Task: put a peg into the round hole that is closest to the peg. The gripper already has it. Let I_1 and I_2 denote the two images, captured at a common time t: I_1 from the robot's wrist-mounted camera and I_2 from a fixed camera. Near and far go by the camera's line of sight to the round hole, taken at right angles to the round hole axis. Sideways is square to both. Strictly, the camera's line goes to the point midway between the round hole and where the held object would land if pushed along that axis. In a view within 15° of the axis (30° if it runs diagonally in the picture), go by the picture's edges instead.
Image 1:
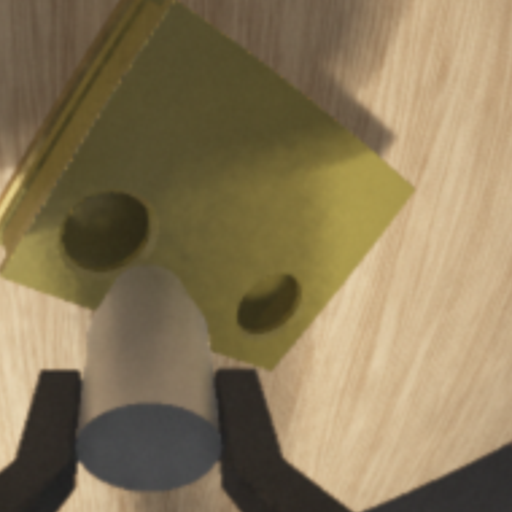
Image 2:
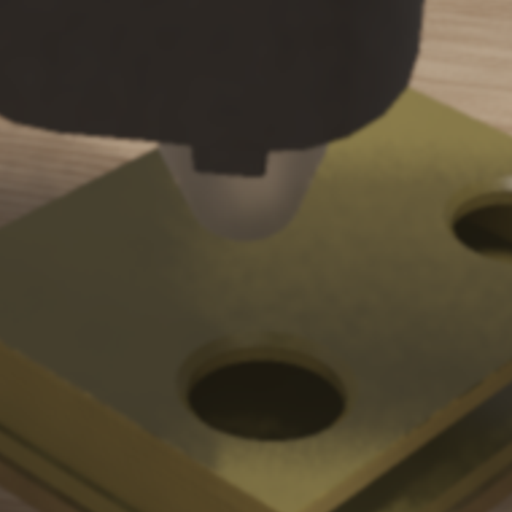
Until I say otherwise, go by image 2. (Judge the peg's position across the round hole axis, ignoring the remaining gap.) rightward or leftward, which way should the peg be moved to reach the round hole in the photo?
rightward
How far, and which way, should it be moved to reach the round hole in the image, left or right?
5.3 mm right
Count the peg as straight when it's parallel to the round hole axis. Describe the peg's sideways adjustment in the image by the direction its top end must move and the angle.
Right, 2°
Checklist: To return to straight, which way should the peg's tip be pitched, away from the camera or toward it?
The tip should be pitched 18° toward the camera.
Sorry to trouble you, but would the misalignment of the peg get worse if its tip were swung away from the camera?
Yes
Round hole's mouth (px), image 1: x=109, y=236
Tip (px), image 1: x=147, y=294
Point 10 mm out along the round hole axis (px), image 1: x=117, y=252
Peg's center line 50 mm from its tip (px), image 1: x=148, y=441
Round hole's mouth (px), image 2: x=267, y=385
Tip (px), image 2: x=245, y=197
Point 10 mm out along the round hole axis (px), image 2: x=269, y=341
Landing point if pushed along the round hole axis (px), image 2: x=238, y=382
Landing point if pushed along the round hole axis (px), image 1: x=108, y=222
